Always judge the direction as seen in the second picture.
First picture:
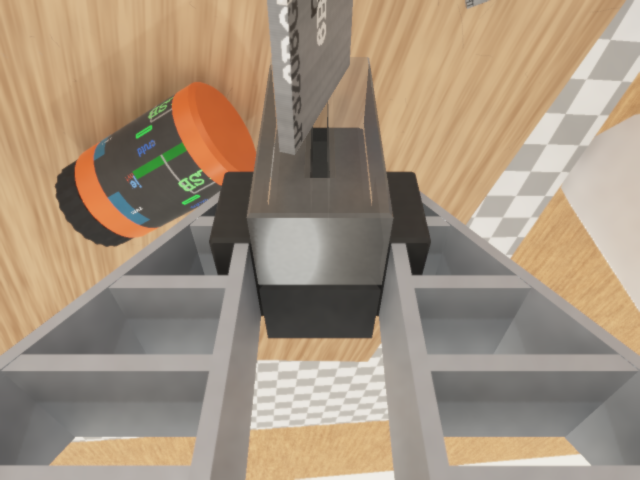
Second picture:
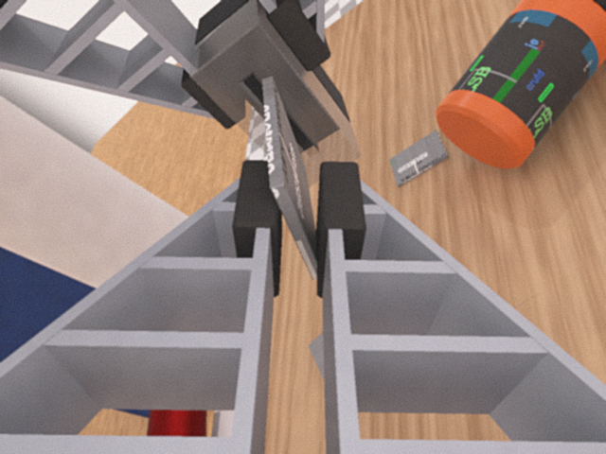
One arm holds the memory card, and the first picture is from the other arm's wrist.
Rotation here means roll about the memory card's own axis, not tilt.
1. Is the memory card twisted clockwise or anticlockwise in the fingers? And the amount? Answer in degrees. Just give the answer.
Anticlockwise, 17°
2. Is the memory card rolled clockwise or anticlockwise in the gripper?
Anticlockwise
